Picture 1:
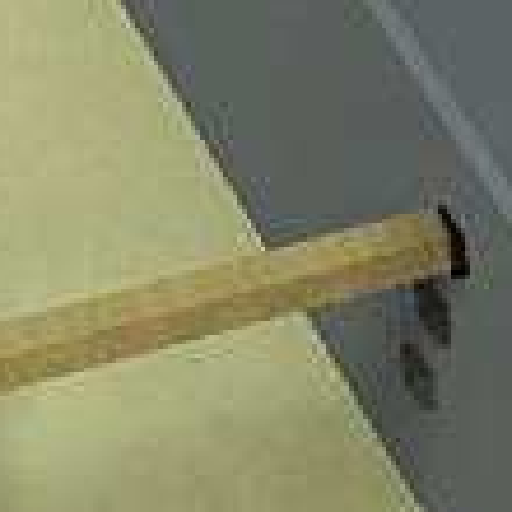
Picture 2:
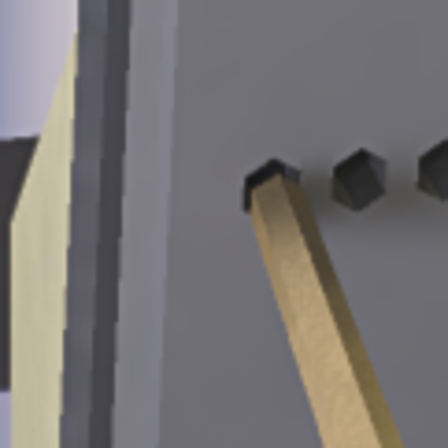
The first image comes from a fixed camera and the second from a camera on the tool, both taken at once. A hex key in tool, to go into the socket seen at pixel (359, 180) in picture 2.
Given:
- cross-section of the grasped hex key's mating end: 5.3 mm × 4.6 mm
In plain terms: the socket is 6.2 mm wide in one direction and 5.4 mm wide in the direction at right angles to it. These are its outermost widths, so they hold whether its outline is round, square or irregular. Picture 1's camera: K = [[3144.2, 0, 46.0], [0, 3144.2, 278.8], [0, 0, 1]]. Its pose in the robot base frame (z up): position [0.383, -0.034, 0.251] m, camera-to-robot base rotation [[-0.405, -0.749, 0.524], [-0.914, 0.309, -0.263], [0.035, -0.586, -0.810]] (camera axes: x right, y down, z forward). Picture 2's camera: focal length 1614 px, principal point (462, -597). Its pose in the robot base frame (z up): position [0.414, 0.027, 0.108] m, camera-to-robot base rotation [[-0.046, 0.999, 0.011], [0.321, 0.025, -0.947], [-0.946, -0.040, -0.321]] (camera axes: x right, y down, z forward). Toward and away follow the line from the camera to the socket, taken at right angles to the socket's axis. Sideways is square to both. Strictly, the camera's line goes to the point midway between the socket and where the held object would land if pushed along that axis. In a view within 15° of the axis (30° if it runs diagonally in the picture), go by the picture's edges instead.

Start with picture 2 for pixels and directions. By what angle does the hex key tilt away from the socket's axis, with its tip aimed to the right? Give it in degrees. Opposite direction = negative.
2
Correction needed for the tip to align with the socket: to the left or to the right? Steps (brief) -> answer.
Tip at (275, 199), socket at (359, 180)
Gap along the axis ≈ 0.3 mm
Pushed straight in, it lands at (274, 198)
Its miss has a component of 84.9 px to the left
Scale that way ≈ 11.22 px/mm
Offset = 84.9 / 11.22 = 7.6 mm
Final answer: Right
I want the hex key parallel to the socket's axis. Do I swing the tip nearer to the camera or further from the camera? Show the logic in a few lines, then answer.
Tip at (275, 199)
30 mm back along its center line: (356, 426)
If it were straight, that would be at (359, 397)
The difference has a component of 24.0 px further from the camera
At about 12.07 px/mm, that's 24.0 / 12.07 = 2.0 mm
Its back end leans asin(2.0 / 30) = 4° that way, so its tip points nearer to the camera
Final answer: Further
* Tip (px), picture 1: (440, 239)
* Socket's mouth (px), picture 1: (433, 312)
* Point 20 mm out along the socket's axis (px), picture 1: (184, 400)
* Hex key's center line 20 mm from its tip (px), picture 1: (175, 310)
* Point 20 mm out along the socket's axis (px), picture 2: (422, 296)
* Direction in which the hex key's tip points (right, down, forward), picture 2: [-0.31, -0.10, 0.94]
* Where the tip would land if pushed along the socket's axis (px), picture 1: (444, 237)
